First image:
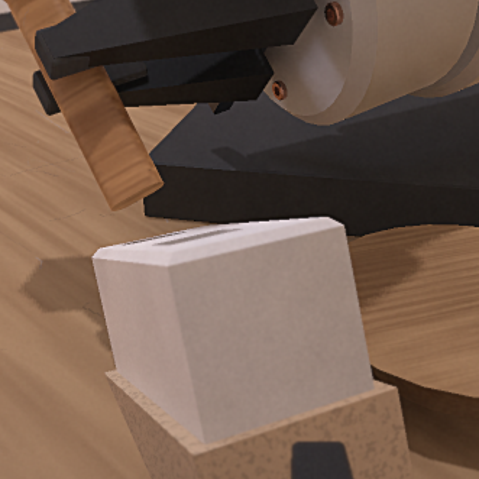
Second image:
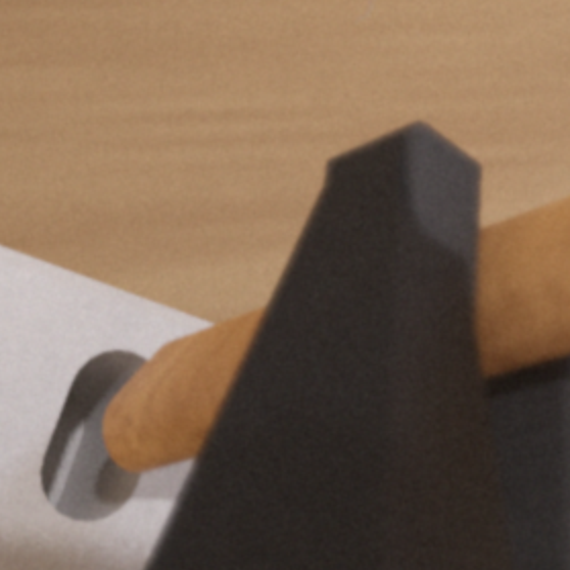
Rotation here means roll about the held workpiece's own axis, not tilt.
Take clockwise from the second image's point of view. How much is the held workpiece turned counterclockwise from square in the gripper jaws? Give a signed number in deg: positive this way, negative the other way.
-30
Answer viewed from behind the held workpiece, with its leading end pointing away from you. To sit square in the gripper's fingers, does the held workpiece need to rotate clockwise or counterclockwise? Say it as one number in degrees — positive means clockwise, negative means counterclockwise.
-30
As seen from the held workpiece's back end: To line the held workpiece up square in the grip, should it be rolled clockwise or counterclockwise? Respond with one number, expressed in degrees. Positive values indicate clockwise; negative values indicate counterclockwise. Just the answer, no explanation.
-30
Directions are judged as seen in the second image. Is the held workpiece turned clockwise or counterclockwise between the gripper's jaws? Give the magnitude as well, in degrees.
30 degrees clockwise
